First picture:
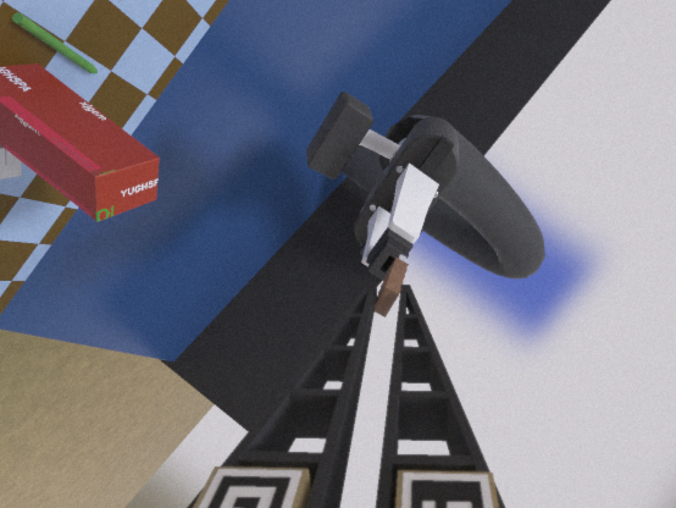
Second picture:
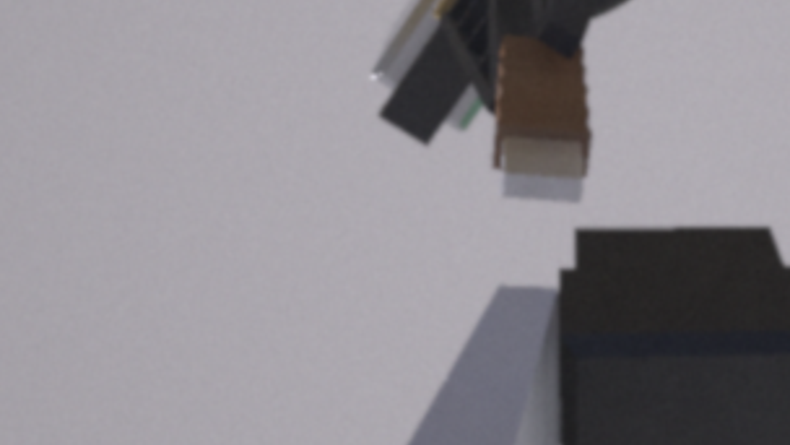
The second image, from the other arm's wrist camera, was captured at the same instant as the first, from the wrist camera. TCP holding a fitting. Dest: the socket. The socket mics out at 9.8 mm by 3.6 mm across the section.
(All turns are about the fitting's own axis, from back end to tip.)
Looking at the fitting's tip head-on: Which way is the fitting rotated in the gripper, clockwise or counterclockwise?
counterclockwise
